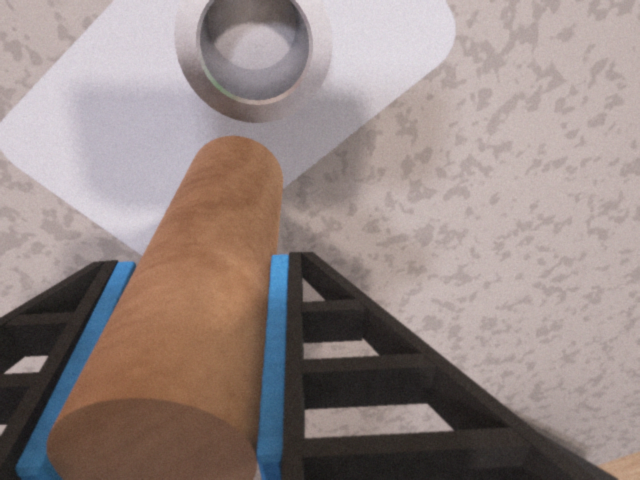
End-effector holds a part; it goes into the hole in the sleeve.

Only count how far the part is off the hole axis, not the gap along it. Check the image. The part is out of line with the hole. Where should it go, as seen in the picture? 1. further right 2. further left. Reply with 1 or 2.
1
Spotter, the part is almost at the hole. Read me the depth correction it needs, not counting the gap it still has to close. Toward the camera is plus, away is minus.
+24 mm
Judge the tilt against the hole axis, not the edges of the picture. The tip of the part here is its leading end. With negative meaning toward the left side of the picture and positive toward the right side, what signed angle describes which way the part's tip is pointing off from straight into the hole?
+7°
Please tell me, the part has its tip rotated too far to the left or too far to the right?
Too far to the right.
